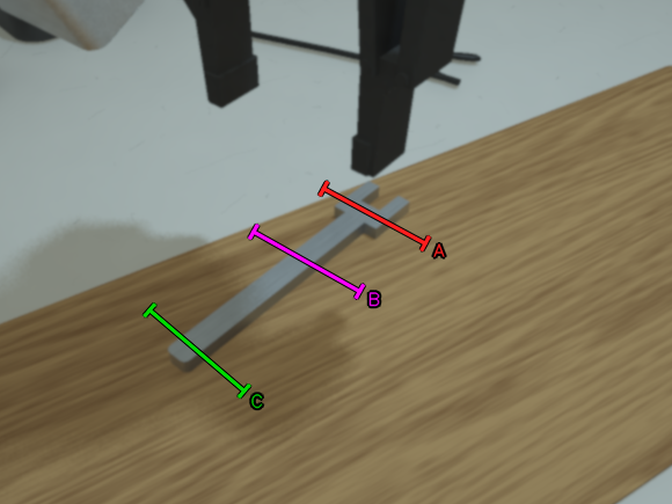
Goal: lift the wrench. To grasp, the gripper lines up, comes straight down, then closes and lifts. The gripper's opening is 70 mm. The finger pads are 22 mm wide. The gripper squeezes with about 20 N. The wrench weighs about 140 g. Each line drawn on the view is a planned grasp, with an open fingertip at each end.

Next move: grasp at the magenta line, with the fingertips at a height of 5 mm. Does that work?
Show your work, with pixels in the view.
Open fingertips: (253, 231) and (359, 291)
Way in: clear.
The fingers overlap it by 3 mm from their tips.
Width at the pads: 13 mm
Once gripped, the pads press on it head-on.
Weight: about 140 g
Center of mass: (303, 262), 1 mm horizontally from the middle of where it's gripped
The pads can hold that.
Answer: Yes.
